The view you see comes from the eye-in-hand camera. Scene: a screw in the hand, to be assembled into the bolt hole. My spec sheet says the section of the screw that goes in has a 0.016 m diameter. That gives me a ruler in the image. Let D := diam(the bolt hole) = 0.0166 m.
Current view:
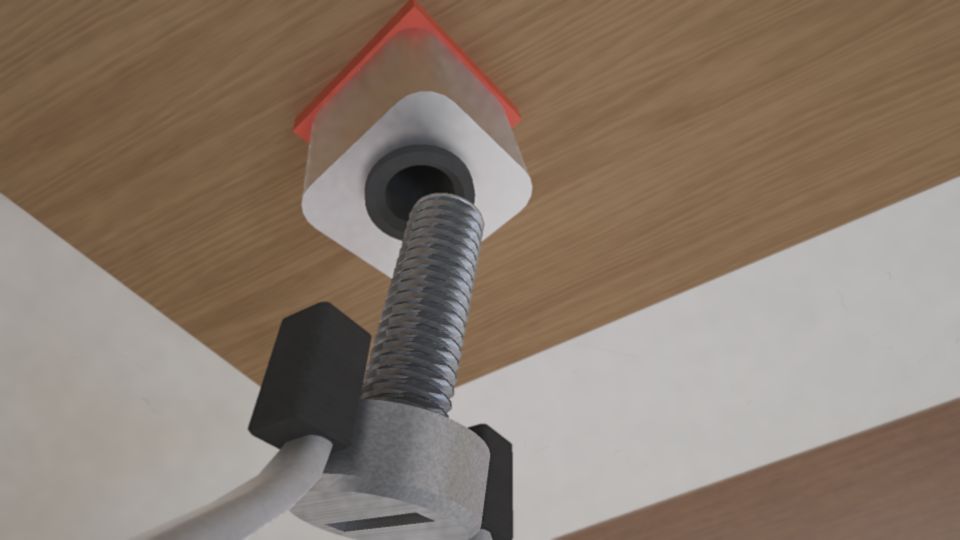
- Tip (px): (448,218)
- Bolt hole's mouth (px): (420,200)
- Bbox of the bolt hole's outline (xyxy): [385, 169, 455, 228]
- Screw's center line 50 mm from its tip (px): (395,445)
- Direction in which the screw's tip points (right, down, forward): [0.14, -0.78, 0.61]
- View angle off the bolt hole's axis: 35 degrees
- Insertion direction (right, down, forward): [-0.15, -0.66, 0.74]
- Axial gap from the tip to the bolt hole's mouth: 14.0 mm
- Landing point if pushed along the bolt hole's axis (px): (441,181)
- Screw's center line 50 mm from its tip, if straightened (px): (483,418)
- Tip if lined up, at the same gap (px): (425,237)
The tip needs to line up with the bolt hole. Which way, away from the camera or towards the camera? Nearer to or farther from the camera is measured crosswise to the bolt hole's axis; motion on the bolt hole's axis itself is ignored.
Away
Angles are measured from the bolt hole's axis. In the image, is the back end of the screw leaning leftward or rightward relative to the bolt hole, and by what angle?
Leftward, 17°
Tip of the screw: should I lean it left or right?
Left.
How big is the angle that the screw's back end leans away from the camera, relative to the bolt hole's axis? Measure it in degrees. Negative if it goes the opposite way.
9
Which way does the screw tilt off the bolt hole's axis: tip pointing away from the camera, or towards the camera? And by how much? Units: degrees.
Towards, 9 degrees
